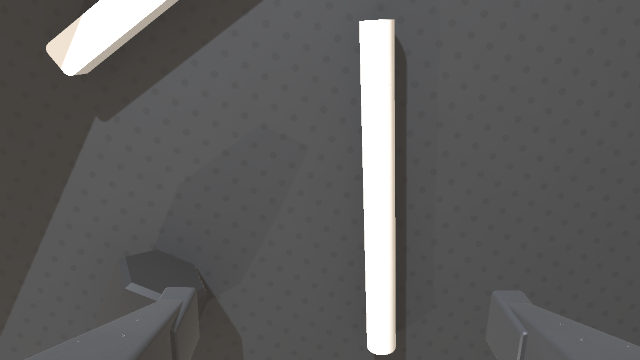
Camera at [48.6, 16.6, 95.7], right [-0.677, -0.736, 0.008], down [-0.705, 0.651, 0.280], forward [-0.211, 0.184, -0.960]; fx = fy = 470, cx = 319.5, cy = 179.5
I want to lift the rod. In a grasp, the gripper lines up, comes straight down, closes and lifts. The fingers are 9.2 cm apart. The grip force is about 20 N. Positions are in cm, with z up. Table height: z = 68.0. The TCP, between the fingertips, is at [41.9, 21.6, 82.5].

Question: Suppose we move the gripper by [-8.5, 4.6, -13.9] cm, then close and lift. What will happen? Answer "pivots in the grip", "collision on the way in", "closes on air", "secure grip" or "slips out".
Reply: secure grip

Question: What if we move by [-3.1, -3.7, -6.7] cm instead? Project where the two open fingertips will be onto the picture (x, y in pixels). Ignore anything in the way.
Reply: [341, 226] and [543, 228]

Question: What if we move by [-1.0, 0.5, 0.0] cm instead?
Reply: [210, 343] and [493, 346]

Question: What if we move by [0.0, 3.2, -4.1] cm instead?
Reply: [168, 305] and [391, 308]

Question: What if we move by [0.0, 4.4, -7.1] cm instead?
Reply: [170, 287] and [362, 289]
